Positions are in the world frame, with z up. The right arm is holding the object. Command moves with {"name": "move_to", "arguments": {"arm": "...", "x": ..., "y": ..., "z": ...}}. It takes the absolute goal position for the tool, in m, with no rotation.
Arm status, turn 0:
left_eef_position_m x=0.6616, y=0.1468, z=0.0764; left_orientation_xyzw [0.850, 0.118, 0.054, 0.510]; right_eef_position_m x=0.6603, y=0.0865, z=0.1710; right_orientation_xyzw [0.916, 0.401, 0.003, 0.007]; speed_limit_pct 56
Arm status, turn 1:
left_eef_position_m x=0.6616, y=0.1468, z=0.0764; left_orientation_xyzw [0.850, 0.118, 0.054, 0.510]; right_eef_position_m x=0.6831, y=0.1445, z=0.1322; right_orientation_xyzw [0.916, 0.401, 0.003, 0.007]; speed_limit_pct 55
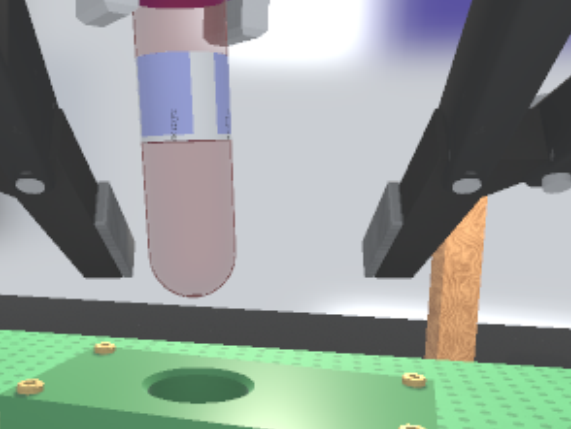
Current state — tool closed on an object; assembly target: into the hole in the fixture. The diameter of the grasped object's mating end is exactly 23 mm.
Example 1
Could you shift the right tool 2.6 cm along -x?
{"name": "move_to", "arguments": {"arm": "right", "x": 0.6571, "y": 0.1445, "z": 0.1322}}
